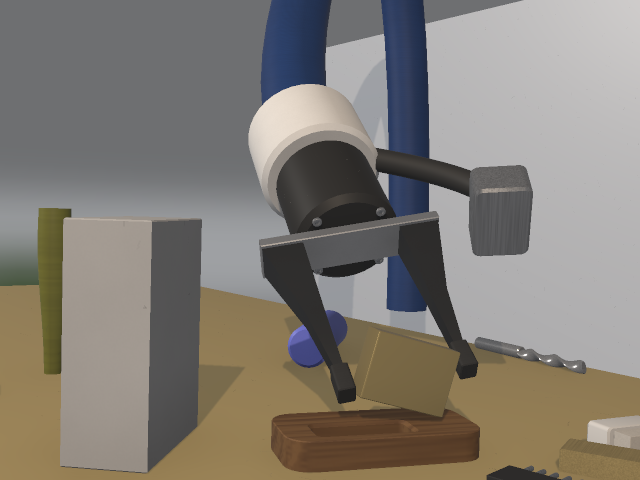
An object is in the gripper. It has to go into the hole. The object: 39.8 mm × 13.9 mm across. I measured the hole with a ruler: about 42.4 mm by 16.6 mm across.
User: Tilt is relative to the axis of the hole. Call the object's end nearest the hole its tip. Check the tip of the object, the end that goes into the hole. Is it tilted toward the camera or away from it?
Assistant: Toward the camera

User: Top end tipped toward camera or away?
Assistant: away

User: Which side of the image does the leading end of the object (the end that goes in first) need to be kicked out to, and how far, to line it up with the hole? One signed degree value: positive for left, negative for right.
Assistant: -14°

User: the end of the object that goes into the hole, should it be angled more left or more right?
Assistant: right

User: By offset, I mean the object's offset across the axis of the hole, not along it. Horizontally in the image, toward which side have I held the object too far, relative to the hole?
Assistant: The right.

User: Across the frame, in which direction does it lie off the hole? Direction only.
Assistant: right

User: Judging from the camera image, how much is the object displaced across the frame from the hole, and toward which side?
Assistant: 13.8 mm toward the right

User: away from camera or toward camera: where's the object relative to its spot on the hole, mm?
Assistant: away from camera, 11.7 mm

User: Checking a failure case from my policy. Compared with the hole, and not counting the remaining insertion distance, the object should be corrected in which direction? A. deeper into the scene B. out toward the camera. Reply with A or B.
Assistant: B

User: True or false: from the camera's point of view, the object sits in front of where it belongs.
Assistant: False
